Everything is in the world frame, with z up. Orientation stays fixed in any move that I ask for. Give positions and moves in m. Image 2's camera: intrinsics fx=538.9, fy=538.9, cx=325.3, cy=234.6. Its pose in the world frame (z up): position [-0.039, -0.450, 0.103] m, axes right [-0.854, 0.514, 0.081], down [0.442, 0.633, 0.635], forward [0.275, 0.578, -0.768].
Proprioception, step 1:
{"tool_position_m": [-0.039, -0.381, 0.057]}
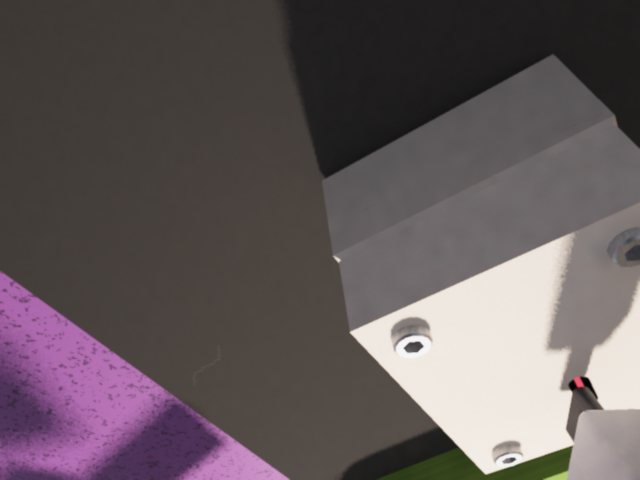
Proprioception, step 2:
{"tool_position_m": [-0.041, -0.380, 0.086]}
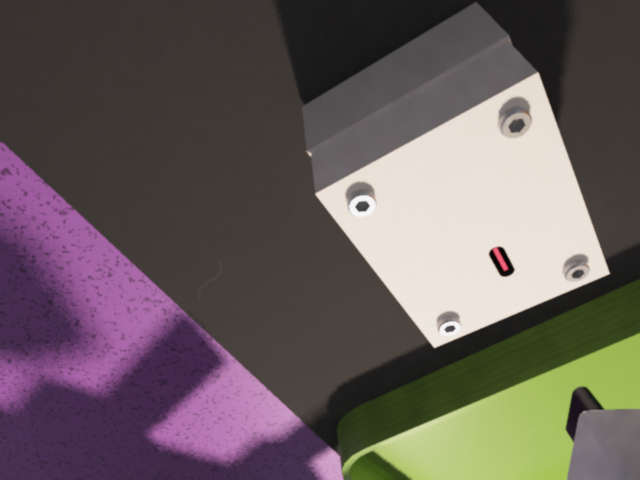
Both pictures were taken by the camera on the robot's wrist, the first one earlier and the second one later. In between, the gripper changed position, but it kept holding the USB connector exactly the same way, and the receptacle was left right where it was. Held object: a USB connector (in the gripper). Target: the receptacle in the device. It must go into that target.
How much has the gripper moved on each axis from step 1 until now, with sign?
[-0.002, 0.001, 0.029]
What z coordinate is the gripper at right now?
0.086 m
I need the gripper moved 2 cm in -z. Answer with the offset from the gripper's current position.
[0.000, 0.000, -0.020]
